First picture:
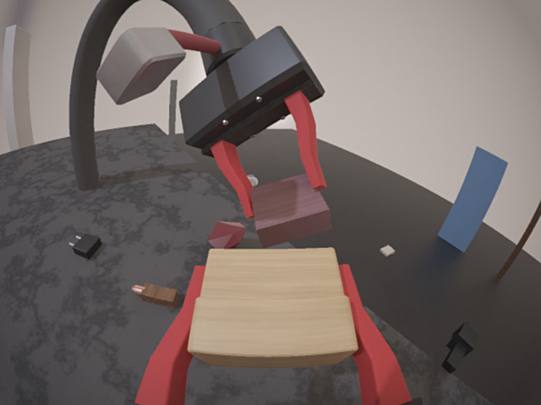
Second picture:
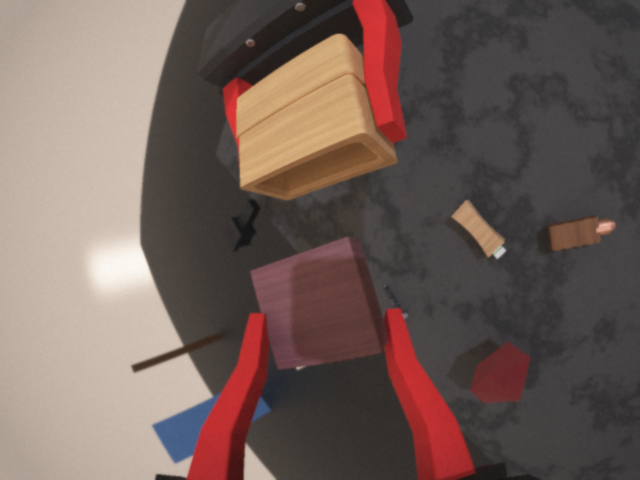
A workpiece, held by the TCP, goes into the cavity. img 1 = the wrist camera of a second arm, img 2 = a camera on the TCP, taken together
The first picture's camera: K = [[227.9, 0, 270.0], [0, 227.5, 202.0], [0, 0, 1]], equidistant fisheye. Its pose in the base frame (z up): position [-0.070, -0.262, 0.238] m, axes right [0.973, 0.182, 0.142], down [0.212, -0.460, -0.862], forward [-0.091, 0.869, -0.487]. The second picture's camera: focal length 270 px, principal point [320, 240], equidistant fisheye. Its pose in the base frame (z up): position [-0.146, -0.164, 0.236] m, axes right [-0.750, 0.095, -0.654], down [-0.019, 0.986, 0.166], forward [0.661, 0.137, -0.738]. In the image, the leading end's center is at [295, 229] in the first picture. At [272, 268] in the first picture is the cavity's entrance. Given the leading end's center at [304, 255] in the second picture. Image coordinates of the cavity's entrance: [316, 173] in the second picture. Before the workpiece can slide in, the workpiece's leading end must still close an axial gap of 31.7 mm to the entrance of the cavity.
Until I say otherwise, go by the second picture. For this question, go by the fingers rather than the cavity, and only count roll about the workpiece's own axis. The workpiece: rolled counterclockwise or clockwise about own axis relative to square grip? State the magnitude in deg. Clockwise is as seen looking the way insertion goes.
Counterclockwise, 22 deg
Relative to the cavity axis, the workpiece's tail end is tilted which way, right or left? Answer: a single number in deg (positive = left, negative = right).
-9
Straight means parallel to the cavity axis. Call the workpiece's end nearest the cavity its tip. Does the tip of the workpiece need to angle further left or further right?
Further right
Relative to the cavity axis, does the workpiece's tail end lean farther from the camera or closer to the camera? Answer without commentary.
Closer
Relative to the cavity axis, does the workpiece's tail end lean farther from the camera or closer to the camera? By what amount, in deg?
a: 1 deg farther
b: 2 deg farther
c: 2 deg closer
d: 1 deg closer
c
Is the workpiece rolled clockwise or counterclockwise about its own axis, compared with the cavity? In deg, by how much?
Clockwise, 12 deg
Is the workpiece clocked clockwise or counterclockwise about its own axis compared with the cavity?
Clockwise
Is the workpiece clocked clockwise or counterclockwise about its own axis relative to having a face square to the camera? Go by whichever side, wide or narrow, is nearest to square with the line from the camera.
Counterclockwise
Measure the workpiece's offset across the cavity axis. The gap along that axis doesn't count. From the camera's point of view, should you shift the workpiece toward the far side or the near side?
The near side
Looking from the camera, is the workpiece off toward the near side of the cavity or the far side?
Far side
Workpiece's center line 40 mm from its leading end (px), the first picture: [283, 194]
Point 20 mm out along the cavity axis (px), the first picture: [271, 239]
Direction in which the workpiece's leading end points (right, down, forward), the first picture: [0.15, 0.60, -0.79]
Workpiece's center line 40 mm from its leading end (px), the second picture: [329, 344]
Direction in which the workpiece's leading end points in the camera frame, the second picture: [-0.27, -0.94, 0.18]
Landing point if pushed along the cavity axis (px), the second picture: [296, 187]
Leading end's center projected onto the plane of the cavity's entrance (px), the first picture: [299, 272]
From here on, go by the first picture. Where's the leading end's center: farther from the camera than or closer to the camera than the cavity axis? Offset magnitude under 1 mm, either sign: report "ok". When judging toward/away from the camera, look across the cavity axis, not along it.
Farther
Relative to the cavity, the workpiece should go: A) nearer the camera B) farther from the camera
A
